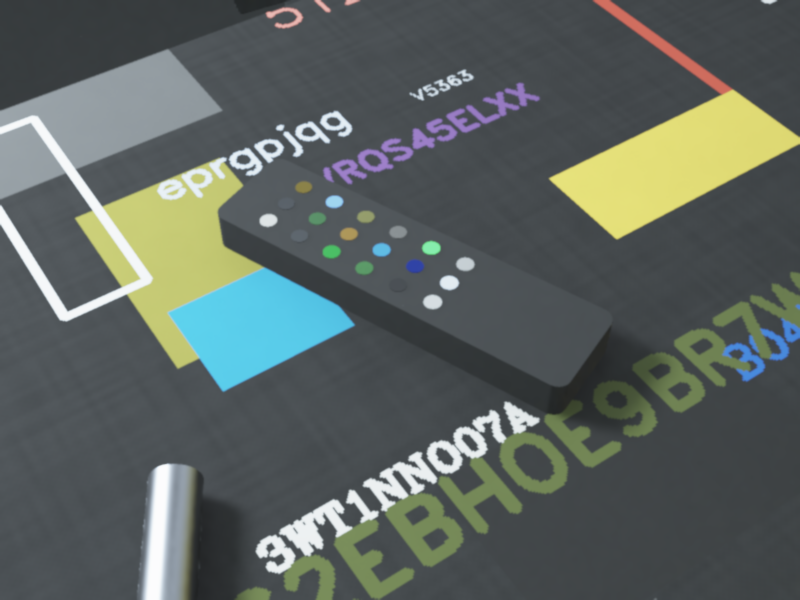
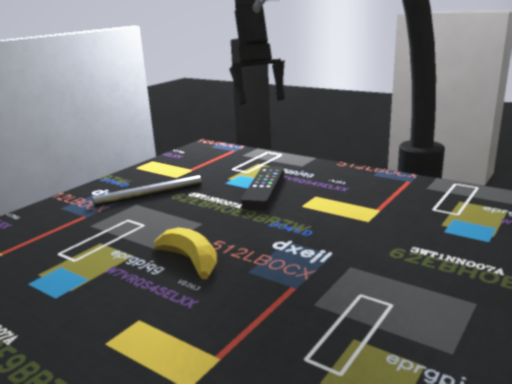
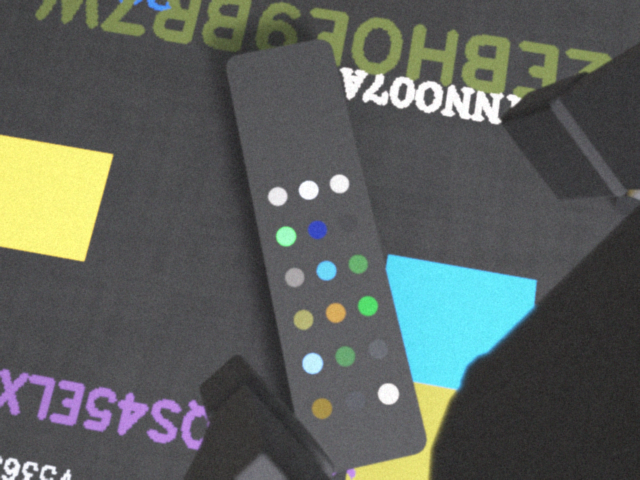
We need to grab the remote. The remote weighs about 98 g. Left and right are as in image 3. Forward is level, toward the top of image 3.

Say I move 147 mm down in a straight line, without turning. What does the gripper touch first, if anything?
The remote
